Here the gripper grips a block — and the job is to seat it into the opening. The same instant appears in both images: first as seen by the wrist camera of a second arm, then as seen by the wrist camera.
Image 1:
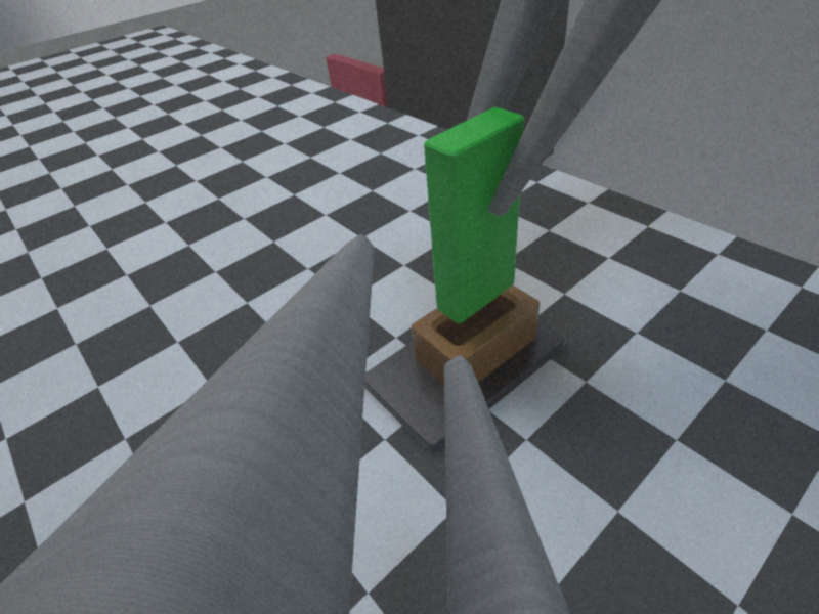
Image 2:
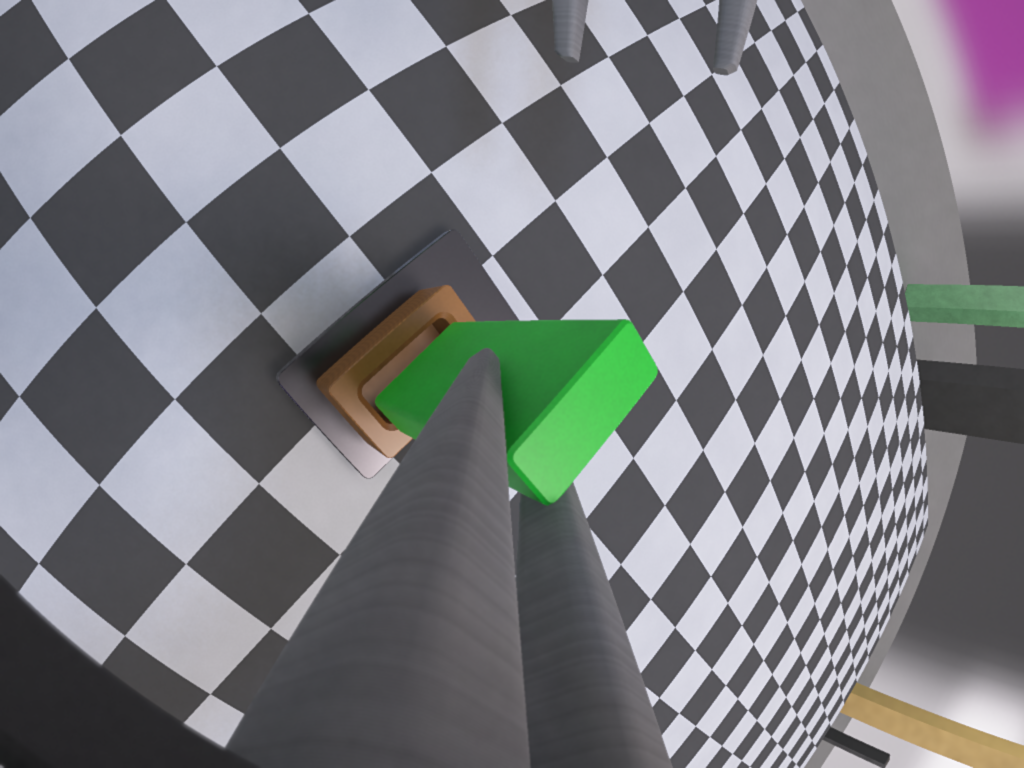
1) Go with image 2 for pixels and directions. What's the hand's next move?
Move the block 1 mm up in the image. Then guide it straight in.
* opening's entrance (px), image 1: (476, 313)
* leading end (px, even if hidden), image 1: (476, 296)
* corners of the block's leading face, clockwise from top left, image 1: (437, 309), (491, 271), (513, 283), (459, 324)
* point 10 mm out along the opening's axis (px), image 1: (476, 297)
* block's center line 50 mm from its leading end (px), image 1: (475, 197)
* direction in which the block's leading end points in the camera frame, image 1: [0.09, 0.73, 0.67]
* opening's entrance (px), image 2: (418, 370)
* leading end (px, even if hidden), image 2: (429, 376)
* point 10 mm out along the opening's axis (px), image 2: (430, 372)
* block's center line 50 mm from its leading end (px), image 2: (514, 394)
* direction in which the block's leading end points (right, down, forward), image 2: [-0.52, -0.09, 0.85]
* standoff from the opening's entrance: 10 mm
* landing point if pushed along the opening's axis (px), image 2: (417, 374)
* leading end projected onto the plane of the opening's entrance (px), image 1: (476, 311)
